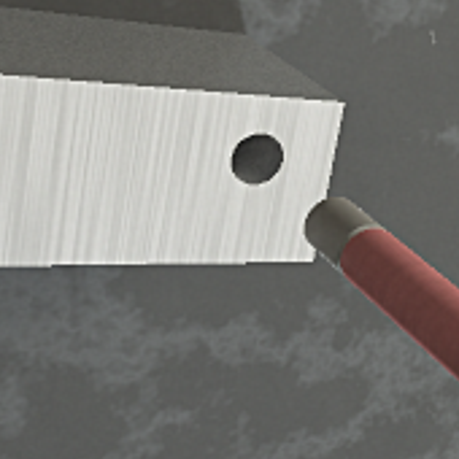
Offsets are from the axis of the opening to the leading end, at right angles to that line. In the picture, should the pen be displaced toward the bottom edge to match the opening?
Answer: Yes
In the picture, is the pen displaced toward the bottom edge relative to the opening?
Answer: No
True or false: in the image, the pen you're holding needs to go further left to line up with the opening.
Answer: False
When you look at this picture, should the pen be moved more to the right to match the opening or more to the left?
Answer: right
